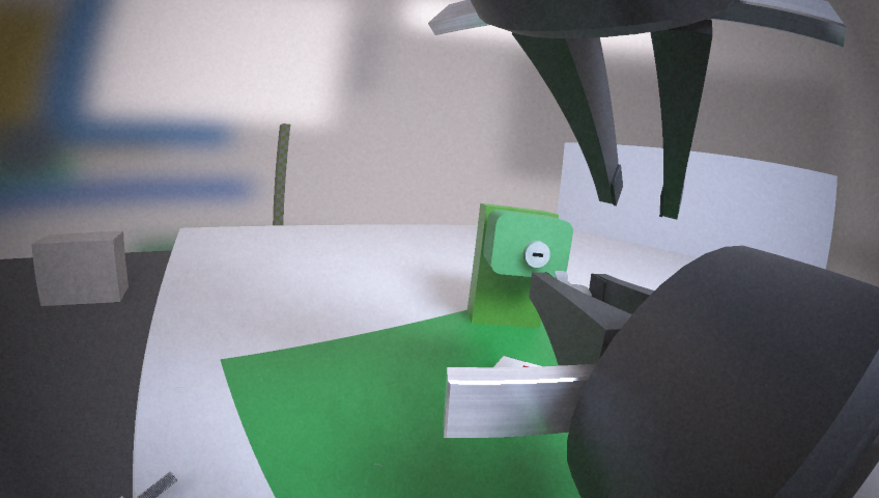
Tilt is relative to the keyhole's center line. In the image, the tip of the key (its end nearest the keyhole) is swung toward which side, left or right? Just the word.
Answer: right
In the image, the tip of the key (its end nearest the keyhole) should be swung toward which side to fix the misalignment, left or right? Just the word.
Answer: left
